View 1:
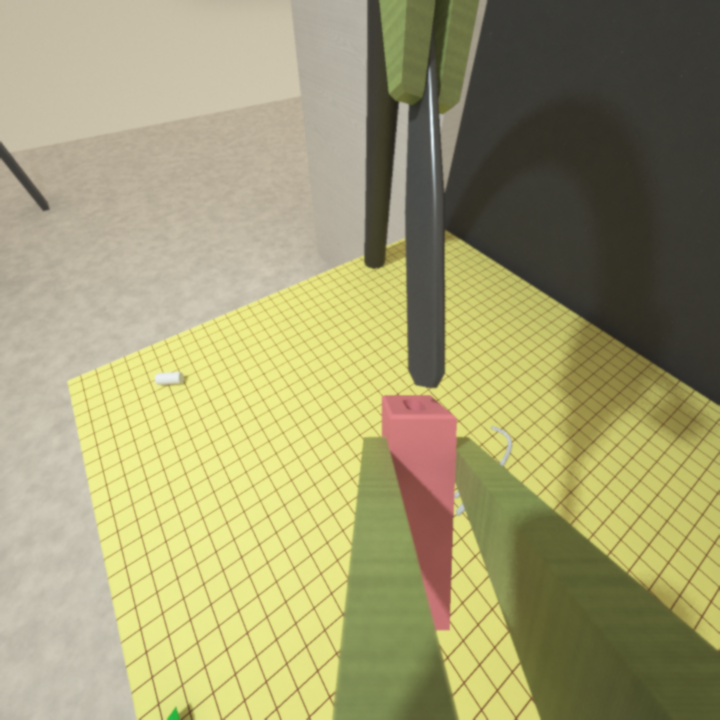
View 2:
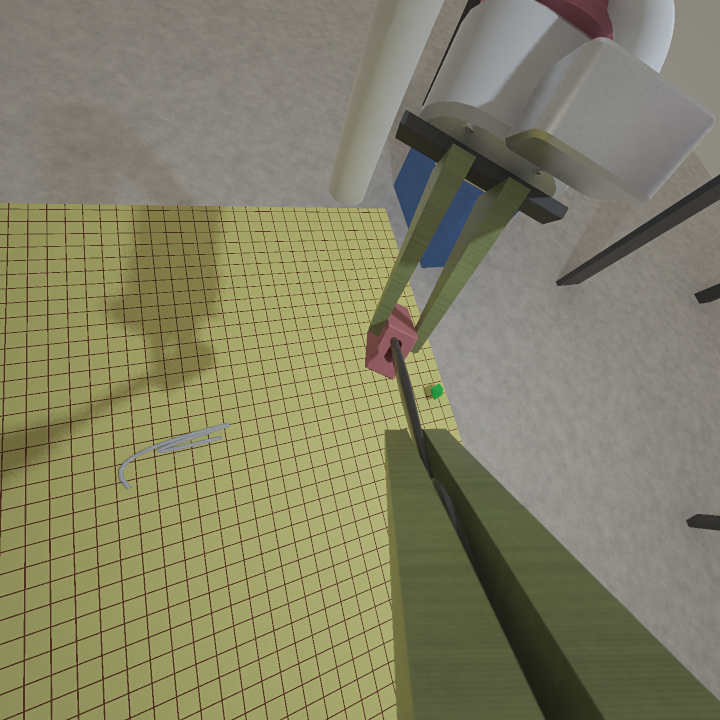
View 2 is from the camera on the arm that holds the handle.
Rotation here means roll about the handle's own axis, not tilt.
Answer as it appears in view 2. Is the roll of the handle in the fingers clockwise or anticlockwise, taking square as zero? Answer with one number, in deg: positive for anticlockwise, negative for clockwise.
7
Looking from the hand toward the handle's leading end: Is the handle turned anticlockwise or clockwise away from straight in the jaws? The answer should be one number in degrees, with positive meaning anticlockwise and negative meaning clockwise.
7
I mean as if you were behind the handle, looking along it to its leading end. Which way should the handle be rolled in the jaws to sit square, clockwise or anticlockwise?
clockwise
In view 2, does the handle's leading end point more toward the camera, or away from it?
away
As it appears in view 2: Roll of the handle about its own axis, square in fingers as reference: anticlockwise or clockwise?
anticlockwise
